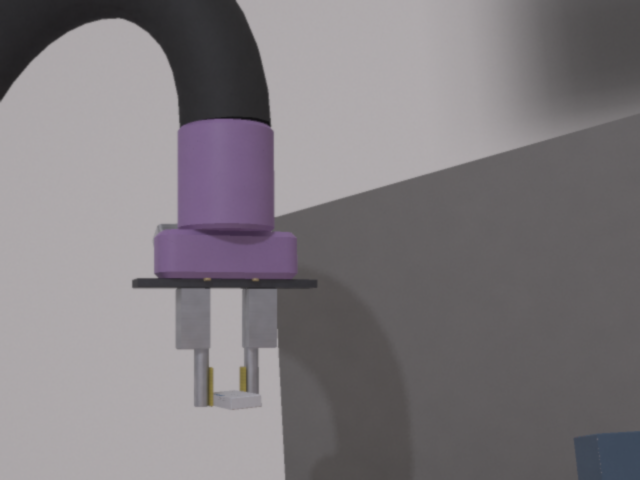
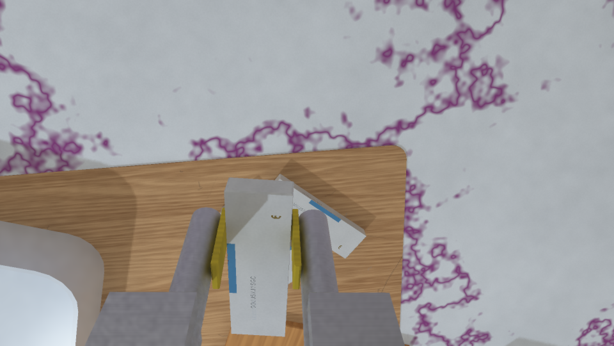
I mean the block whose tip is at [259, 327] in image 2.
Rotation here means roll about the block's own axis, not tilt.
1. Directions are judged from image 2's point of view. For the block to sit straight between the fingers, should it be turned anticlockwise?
Yes
